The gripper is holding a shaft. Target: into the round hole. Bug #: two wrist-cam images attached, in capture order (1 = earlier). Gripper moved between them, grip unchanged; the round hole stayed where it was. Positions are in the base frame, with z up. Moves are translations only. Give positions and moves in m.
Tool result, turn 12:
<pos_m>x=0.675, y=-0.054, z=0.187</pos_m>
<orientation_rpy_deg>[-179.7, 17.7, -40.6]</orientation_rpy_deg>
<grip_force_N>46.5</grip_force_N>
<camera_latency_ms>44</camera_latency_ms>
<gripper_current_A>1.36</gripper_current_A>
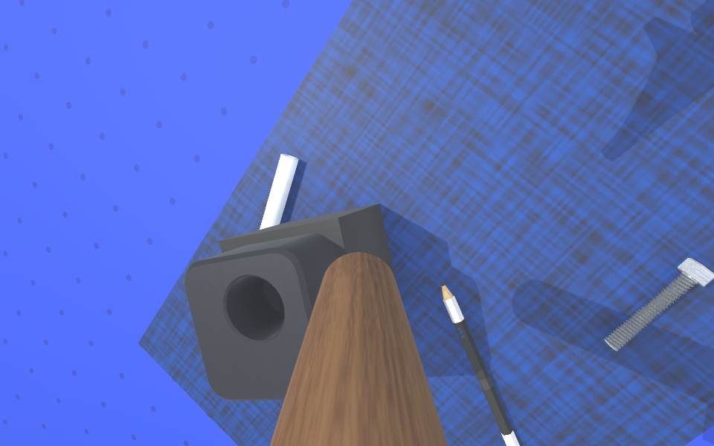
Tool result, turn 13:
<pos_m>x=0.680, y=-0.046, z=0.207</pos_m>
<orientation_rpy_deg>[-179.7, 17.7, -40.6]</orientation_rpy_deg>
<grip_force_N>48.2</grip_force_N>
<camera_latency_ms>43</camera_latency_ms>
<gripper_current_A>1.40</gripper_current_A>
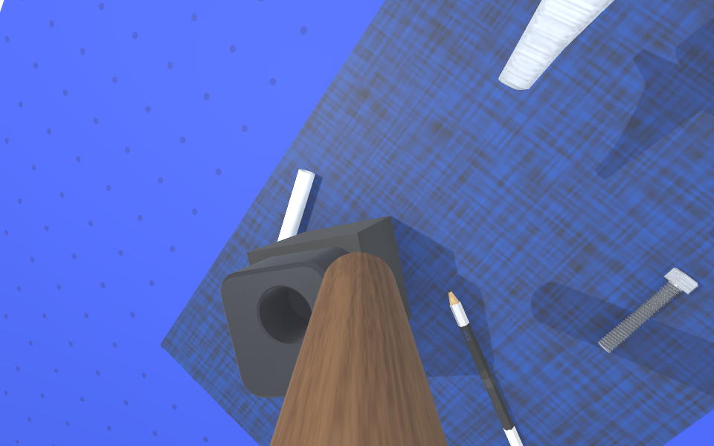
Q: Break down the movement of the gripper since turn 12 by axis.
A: x=0.005, y=0.008, z=0.020

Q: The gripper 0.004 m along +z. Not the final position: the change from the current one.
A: x=0.000, y=0.000, z=0.004
